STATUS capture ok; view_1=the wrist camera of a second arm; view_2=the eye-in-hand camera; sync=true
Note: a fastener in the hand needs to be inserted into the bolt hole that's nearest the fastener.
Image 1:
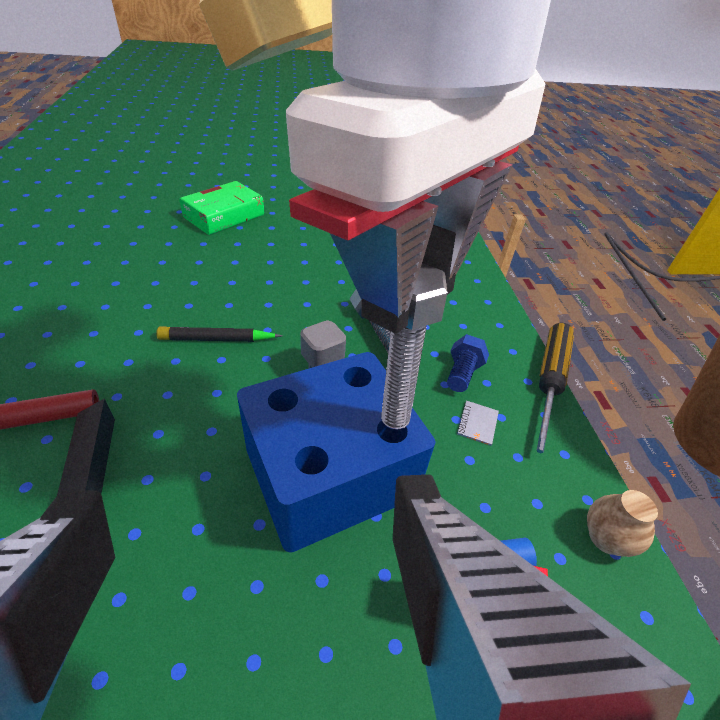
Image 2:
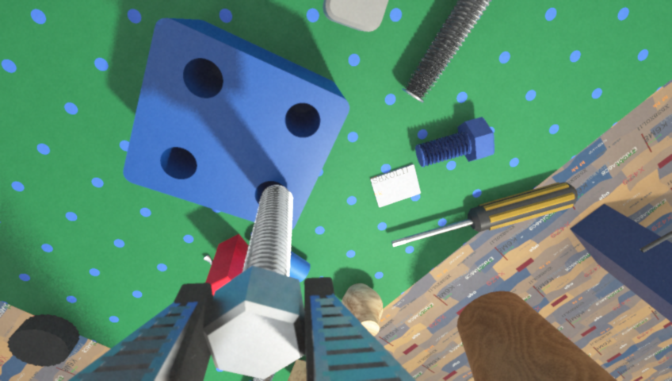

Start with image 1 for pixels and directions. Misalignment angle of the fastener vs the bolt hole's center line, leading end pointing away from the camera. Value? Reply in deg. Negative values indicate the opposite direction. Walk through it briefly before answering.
Leading end at (395, 418)
50 mm back along its center line: (405, 350)
If it were straight, that would be at (409, 351)
The difference has a component of 0.5 px farther from the camera
At about 1.45 px/mm, that's 0.5 / 1.45 = 0.3 mm
Its rear end leans asin(0.3 / 50) = 0° that way
=> 0

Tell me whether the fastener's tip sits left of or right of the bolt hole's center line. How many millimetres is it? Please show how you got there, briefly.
Leading end at (395, 418), bolt hole at (392, 430)
Gap along the axis ≈ 6.1 mm
Pushed straight in, it lands at (394, 425)
Its miss has a component of 0.7 px right
Scale that way ≈ 1.83 px/mm
Offset = 0.7 / 1.83 = 0.4 mm
=> right, 0.4 mm

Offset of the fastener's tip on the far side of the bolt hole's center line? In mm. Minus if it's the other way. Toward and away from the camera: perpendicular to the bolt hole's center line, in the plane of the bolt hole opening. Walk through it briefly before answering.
Image 1: leading end at (395, 418), bolt hole at (392, 430)
Image 2: leading end at (277, 198), bolt hole at (271, 195)
Let g be the gap along the axis, d the offset away from image 1's camera, and s the offset to the right in image 1
s ≈ 0.4 mm
In image 1 it looks 6.6 mm out along the axis: 0.61 g + 0.79 d = 6.6
In image 2 it looks 1.1 mm out along the axis: 0.46 g - 0.55 d + 0.69 s = 1.1
Solving: g = 6.1 mm, d = 3.6 mm
=> 3.6

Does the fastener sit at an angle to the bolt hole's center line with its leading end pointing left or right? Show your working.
Leading end at (395, 418)
50 mm back along its center line: (405, 350)
If it were straight, that would be at (409, 351)
The difference has a component of 4.0 px left
At about 2.16 px/mm, that's 4.0 / 2.16 = 1.9 mm
Its rear end leans asin(1.9 / 50) = 2° that way, so its leading end points right
=> right

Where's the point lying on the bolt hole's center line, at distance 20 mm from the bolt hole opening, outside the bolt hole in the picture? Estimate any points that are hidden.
(397, 406)

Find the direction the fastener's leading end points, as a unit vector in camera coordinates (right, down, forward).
[-0.04, 0.72, 0.69]

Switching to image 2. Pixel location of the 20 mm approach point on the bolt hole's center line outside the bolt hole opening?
(268, 214)

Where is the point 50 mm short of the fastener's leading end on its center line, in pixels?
(268, 256)

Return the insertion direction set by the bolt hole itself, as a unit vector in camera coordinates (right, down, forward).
[-0.11, -0.44, 0.89]

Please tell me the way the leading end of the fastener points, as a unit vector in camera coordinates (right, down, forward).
[-0.10, -0.41, 0.91]

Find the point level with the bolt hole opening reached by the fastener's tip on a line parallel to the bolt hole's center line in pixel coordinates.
(277, 193)
